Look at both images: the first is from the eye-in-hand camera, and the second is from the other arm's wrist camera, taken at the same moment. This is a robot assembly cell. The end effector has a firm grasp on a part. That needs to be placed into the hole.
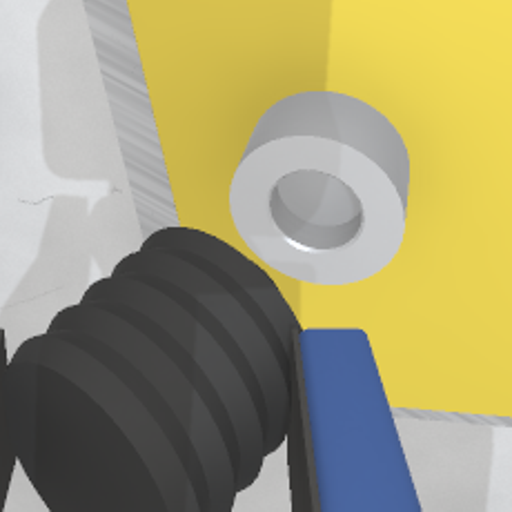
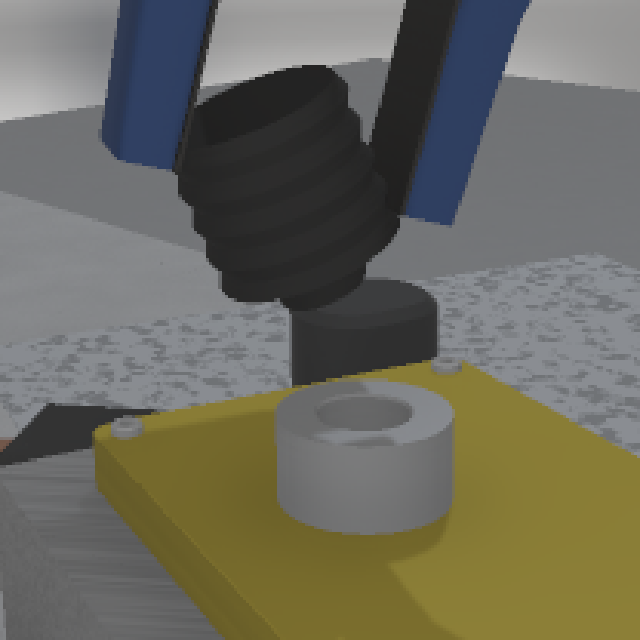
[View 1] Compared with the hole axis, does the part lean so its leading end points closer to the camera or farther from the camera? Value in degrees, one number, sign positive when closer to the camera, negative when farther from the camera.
6

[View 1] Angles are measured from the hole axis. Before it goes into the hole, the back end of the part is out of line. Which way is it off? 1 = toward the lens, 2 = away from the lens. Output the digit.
2

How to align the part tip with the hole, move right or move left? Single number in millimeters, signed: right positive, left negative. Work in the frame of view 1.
6

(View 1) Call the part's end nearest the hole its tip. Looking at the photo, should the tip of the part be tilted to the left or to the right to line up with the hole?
To the left.

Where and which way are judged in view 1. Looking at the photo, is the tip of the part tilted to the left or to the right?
To the right.
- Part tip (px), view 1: (246, 296)
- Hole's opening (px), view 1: (314, 212)
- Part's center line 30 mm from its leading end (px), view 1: (81, 472)
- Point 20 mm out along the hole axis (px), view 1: (289, 307)
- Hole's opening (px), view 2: (363, 411)
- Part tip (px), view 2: (324, 287)
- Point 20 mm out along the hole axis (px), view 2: (362, 284)
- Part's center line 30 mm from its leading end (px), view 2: (248, 105)
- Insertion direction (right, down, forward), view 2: [0.04, 0.97, 0.25]
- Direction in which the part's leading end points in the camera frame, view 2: [0.38, 0.86, 0.33]
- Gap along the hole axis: 20 mm
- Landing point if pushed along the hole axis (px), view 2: (326, 414)
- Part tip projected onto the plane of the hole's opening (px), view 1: (277, 203)

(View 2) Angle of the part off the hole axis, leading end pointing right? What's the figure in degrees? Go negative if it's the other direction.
20

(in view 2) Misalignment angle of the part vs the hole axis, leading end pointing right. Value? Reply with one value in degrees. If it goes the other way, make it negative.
20

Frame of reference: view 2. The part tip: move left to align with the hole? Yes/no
No

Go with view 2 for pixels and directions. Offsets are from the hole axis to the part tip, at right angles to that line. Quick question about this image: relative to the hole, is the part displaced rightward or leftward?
It's displaced leftward.
